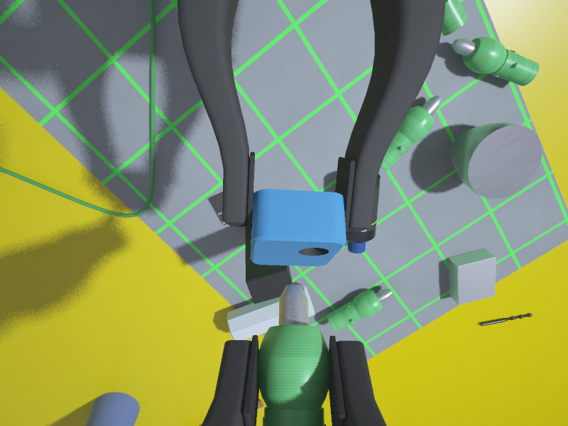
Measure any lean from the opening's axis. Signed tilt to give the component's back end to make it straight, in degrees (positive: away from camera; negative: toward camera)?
+4°

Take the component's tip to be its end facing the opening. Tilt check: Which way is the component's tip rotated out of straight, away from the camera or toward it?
The tip is rotated 4° away from the camera.

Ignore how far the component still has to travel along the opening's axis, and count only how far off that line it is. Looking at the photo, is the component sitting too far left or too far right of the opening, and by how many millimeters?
Too far left, 7 mm

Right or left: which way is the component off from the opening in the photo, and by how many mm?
Left, 7 mm
